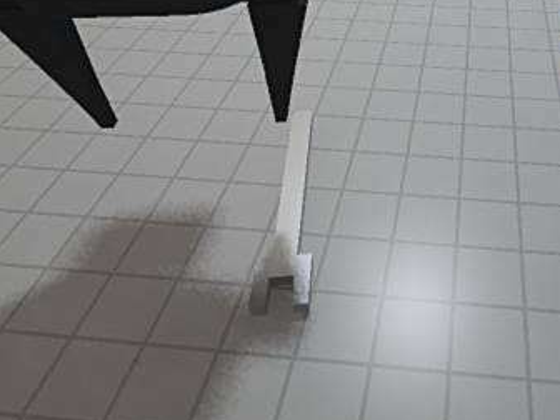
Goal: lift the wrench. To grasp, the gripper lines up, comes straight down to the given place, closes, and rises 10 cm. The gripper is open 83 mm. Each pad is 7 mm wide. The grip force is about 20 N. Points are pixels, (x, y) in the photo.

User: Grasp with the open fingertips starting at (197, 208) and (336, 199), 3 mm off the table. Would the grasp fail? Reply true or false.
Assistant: false
